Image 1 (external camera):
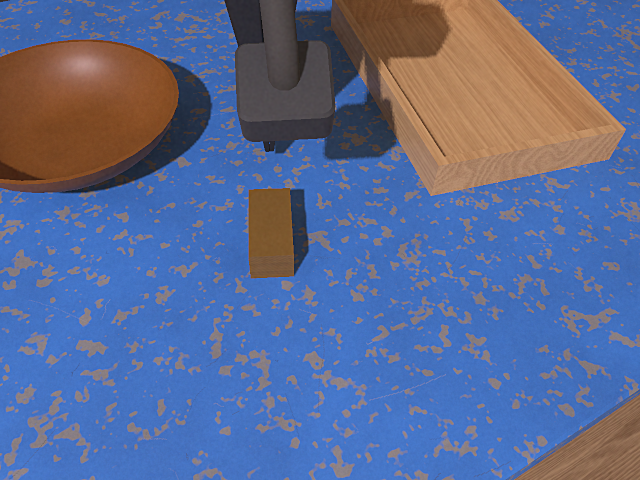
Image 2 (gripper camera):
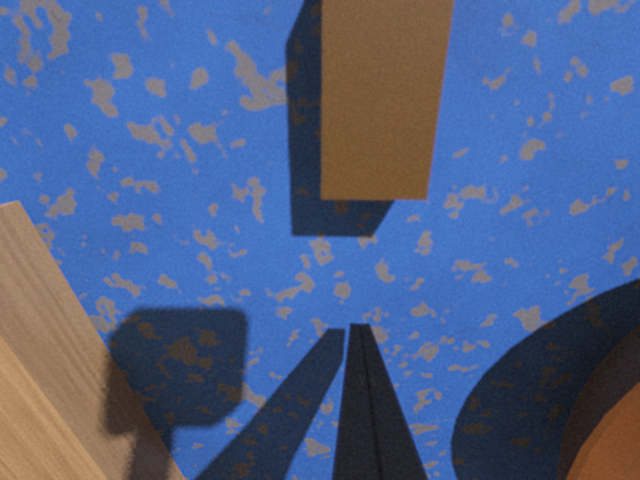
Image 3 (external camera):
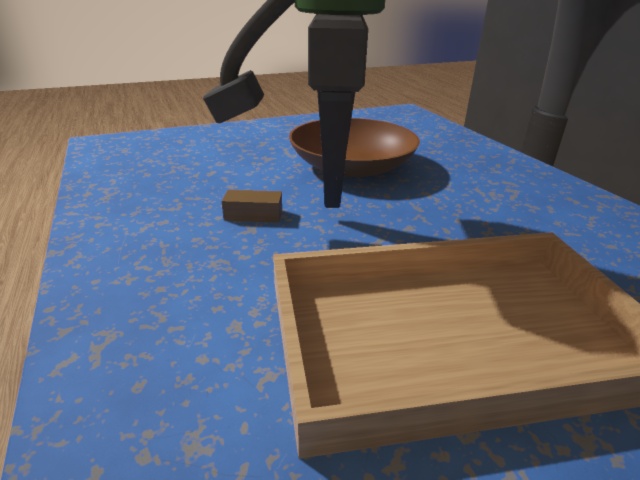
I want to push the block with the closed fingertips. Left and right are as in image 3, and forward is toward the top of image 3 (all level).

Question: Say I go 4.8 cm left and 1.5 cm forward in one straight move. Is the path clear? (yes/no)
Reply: no
